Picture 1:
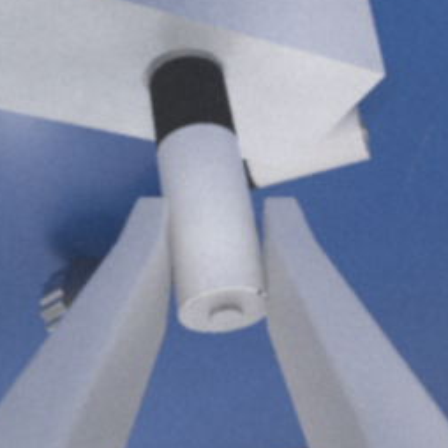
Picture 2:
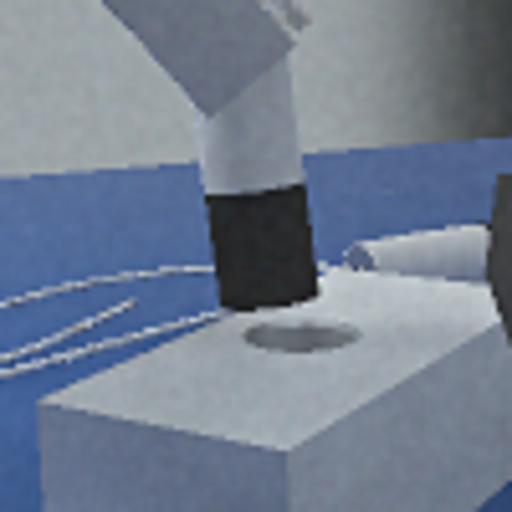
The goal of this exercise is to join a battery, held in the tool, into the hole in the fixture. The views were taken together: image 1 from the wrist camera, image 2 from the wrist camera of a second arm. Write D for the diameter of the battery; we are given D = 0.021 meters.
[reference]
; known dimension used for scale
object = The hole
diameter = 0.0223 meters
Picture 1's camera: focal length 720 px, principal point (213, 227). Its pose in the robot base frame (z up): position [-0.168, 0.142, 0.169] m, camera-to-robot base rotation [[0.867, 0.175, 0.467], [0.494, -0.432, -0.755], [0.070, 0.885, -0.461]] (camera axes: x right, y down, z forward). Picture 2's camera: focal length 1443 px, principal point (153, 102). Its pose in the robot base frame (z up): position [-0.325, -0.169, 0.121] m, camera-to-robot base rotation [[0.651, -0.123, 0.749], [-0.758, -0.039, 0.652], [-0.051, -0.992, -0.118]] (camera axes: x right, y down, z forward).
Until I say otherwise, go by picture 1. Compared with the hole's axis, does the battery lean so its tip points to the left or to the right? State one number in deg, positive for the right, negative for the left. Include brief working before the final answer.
Tip at (186, 83)
50 mm back along its center line: (212, 236)
If it were straight, that would be at (197, 247)
The difference has a component of 15.6 px to the right
At about 4.2 px/mm, that's 15.6 / 4.2 = 3.7 mm
Its rear end leans asin(3.7 / 50) = 4° that way, so its tip points to the left
So: -4
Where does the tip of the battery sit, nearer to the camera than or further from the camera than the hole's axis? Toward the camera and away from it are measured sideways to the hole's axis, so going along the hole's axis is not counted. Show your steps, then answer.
Picture 1: tip at (186, 83), hole at (185, 78)
Picture 2: tip at (269, 301), hole at (302, 334)
Let g be the gap along the axis, d the offset away from picture 1's camera, and s the offset to the right in picture 1
s ≈ 0.1 mm
In picture 1 it looks 1.4 mm out along the axis: 0.77 g + 0.63 d = 1.4
In picture 2 it looks -6.4 mm across the axis (right is positive): 1.0 d + 0.09 s = -6.4
Solving: g = 7.1 mm, d = -6.4 mm
So: nearer
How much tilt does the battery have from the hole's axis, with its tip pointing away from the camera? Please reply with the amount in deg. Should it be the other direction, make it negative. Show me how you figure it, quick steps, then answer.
If it were straight, the battery would be seen about 51° from end-on
It's seen about 46° from end-on
Its rear end leans 51 - 46 = 5° nearer to the camera, so its tip points further from the camera
So: +5
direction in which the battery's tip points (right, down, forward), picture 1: [-0.14, -0.83, 0.54]
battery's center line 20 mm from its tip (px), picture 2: (257, 206)
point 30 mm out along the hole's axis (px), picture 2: (296, 192)
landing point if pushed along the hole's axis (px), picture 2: (271, 334)
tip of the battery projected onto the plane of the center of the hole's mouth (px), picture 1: (185, 63)
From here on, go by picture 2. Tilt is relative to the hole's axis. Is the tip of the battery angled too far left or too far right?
Too far right
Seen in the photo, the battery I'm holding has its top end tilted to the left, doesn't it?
Yes
